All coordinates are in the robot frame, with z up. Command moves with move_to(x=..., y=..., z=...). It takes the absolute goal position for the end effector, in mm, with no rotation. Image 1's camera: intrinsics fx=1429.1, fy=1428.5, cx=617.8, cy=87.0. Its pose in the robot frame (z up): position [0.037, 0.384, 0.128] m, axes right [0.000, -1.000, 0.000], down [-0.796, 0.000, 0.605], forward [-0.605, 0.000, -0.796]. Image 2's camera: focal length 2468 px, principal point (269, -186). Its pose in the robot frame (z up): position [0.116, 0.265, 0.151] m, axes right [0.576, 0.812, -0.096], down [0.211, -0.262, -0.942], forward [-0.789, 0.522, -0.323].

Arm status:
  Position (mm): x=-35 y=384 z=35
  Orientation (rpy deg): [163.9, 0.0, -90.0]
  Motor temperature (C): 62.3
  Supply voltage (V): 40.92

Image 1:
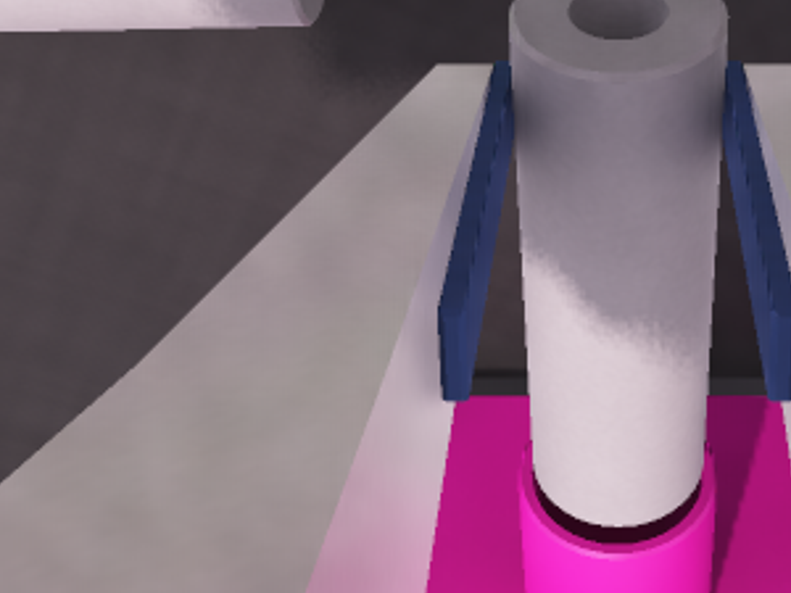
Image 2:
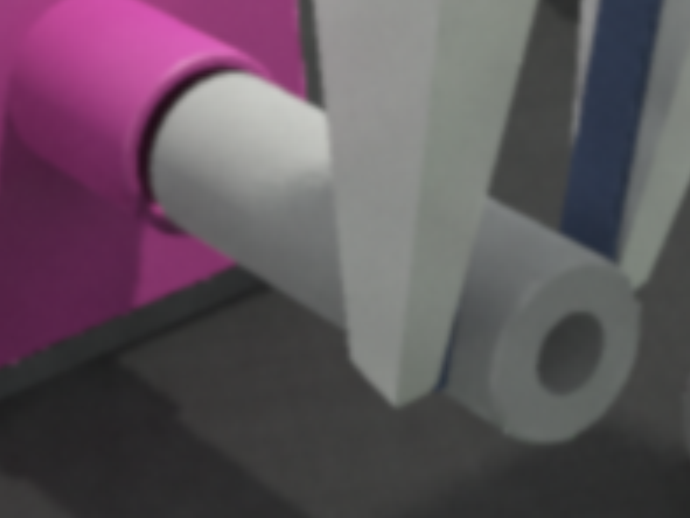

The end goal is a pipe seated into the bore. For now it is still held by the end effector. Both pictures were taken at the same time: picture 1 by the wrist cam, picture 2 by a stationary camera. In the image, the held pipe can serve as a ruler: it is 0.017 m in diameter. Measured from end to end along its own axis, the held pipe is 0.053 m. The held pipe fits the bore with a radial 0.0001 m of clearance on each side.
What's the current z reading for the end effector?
35
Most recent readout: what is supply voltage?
40.92 V
